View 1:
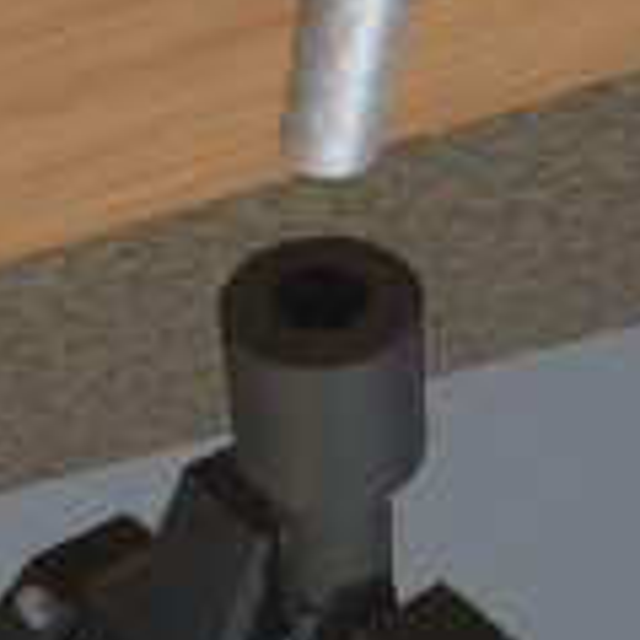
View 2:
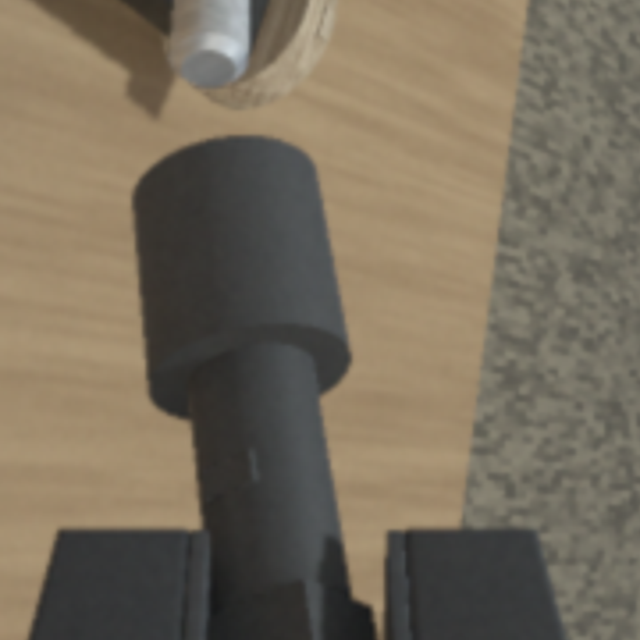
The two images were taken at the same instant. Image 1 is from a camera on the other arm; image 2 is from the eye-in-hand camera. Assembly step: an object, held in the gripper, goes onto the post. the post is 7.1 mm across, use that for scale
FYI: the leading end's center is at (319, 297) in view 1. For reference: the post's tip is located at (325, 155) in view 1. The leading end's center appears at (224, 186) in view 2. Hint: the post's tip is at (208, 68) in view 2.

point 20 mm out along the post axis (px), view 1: (288, 355)
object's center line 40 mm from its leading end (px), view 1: (340, 626)
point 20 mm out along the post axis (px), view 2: (197, 269)
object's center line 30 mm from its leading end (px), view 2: (279, 586)
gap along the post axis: 0.012 m
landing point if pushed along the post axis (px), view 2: (229, 68)
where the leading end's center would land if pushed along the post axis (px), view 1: (344, 169)
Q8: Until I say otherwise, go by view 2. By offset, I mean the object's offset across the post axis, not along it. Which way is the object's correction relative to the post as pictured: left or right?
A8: Left
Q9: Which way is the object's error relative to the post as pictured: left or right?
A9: Right
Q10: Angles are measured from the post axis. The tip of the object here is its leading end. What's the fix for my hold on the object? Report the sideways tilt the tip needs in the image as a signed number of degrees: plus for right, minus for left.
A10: 9°
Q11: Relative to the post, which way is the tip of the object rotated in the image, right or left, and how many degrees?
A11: Left, 9 degrees
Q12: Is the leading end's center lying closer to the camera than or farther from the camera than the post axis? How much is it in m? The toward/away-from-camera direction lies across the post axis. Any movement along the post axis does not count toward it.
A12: 0.000 m
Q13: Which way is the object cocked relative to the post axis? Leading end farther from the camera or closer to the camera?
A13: closer
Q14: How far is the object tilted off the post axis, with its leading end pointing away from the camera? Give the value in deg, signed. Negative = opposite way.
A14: -6
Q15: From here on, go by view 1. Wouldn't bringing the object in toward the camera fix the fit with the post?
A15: No
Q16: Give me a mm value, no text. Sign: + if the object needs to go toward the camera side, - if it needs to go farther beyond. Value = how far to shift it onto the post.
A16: -1
